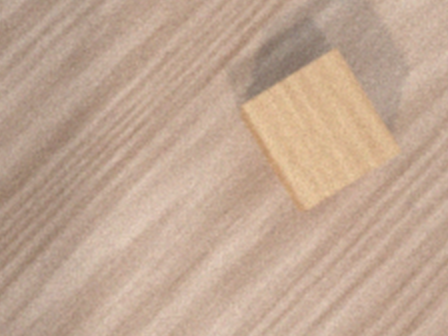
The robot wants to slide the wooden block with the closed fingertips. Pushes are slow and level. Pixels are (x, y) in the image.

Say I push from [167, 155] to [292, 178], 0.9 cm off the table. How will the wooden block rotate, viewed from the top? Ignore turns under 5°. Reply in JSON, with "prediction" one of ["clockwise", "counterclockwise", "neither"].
{"prediction": "counterclockwise"}
